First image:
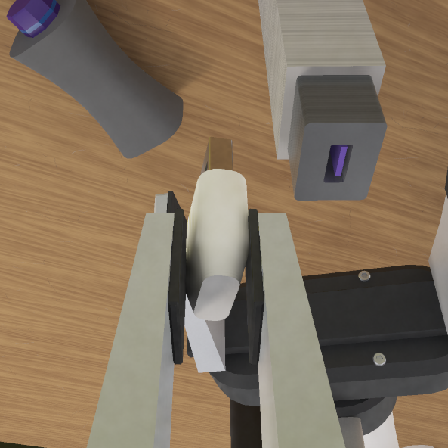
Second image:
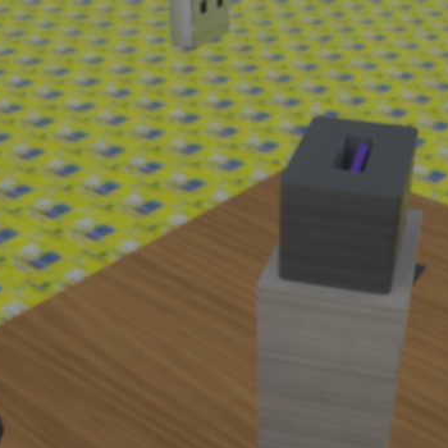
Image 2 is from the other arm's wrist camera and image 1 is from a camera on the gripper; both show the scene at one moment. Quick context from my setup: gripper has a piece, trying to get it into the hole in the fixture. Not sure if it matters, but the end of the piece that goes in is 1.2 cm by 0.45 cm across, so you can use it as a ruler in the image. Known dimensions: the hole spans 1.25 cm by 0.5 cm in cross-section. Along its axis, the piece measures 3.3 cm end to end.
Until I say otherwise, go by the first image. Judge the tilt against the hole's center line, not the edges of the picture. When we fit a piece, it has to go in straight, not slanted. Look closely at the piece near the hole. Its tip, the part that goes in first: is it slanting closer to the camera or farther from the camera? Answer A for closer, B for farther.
B
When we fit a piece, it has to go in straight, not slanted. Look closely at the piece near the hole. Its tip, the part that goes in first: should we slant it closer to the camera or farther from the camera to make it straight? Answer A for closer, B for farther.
A
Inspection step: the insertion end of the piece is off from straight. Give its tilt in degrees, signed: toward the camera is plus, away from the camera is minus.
-3°
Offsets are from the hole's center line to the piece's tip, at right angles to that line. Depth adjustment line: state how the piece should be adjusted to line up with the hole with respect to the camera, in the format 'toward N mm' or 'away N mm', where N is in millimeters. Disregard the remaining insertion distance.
away 17 mm
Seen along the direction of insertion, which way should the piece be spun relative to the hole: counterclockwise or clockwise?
It should be spun counterclockwise.
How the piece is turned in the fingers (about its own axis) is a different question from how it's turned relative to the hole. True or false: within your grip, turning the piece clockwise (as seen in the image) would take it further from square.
True
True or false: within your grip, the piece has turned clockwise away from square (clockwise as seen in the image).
True
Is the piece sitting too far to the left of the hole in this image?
Yes
